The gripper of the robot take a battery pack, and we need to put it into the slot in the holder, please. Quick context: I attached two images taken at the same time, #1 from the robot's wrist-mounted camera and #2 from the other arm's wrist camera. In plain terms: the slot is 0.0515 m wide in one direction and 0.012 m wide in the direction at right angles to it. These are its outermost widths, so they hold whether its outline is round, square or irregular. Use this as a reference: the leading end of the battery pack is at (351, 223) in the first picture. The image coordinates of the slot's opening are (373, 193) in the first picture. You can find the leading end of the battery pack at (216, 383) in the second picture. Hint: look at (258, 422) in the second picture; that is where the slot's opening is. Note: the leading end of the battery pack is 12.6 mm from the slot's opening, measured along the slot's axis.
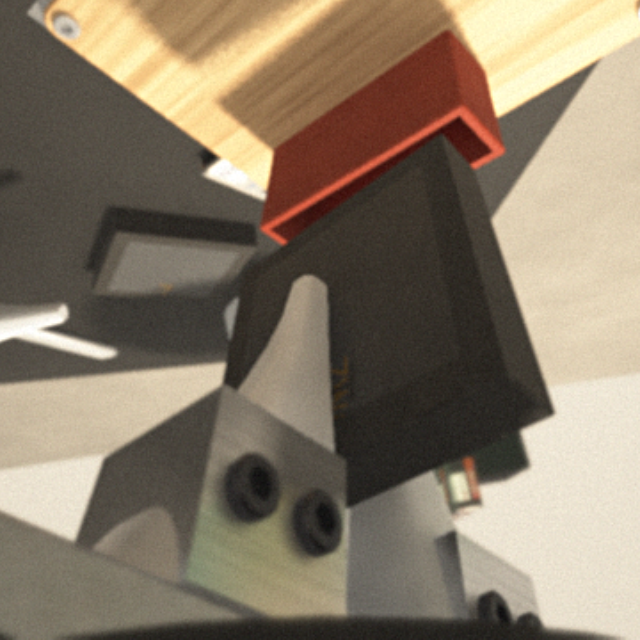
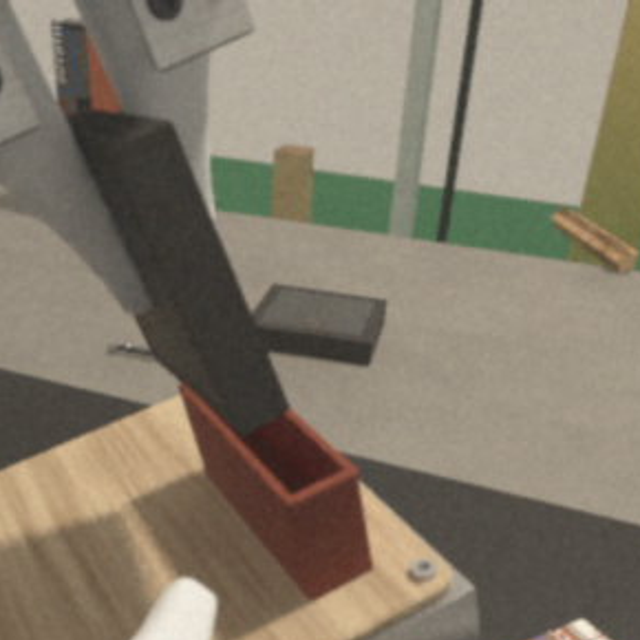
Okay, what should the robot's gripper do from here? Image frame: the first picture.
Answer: Tilt the battery pack's tail end 2.0 degrees left and 10.3 degrees to the far side, pivoting on its leading end. Move the battery pack 4 mm right and 5 mm to the far side. Then guide it straight in.
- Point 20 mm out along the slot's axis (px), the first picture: (373, 270)
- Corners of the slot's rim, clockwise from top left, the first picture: (269, 229), (459, 115), (493, 151), (305, 254)
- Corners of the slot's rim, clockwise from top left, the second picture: (186, 383), (233, 363), (345, 469), (291, 495)
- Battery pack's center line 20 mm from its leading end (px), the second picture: (173, 290)
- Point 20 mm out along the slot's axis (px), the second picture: (237, 338)
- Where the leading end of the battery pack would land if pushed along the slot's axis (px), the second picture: (231, 435)
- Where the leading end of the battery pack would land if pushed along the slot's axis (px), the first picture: (352, 177)
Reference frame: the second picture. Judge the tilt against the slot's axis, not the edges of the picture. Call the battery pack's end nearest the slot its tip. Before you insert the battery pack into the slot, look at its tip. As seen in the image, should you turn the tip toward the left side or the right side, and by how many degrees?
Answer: The left side, 8.6 degrees
